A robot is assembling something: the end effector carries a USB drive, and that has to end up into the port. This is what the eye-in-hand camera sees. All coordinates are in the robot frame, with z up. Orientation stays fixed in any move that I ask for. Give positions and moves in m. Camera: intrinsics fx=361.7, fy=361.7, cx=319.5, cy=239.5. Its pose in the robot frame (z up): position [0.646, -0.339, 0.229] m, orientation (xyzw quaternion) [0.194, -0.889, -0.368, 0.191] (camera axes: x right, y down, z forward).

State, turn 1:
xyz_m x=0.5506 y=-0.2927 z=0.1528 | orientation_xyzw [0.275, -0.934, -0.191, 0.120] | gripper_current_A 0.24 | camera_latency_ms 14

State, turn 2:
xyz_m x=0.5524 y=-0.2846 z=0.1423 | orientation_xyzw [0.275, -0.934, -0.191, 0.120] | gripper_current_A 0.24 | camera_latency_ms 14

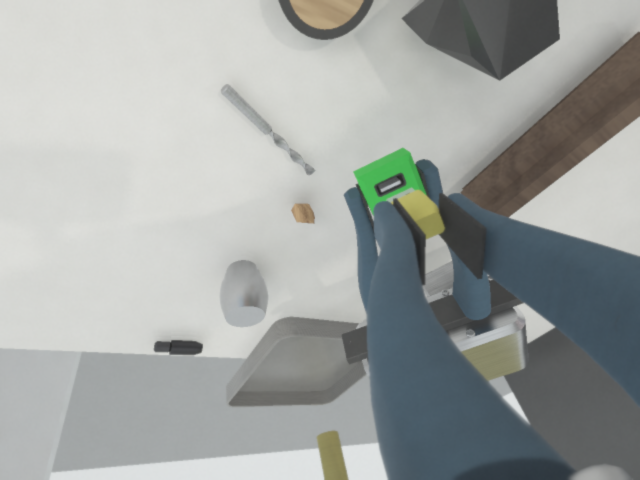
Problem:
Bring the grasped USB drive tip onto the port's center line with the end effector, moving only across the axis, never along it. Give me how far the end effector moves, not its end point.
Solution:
x=0.0031 y=-0.0011 z=-0.0015

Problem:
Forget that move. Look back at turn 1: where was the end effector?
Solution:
x=0.5506 y=-0.2927 z=0.1528
